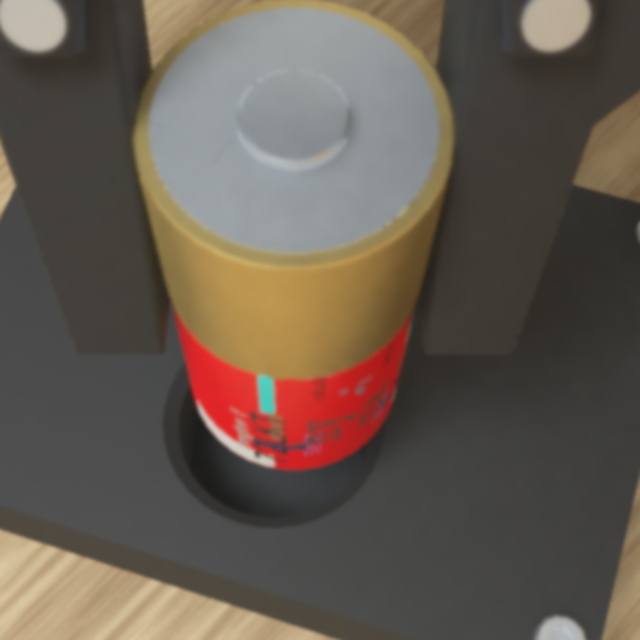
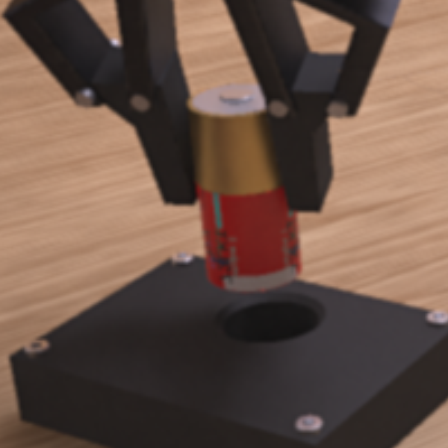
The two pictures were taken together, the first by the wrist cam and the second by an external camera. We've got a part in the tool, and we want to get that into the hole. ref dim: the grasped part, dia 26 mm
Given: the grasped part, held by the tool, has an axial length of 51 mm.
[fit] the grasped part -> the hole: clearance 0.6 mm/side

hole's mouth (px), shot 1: (273, 420)
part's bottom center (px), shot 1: (294, 373)
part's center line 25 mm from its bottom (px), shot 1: (294, 277)
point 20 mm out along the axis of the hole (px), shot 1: (270, 361)
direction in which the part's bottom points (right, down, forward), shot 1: [0.00, 0.31, 0.95]
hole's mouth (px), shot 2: (270, 316)
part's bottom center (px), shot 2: (255, 272)
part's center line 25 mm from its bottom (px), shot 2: (246, 187)
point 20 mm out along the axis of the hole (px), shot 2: (264, 251)
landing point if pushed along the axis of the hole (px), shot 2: (259, 317)
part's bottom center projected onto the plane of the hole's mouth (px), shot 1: (294, 413)
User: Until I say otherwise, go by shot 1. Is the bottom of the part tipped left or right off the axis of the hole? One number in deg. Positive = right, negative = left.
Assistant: 0
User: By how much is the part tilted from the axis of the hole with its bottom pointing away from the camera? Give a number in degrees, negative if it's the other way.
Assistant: 0
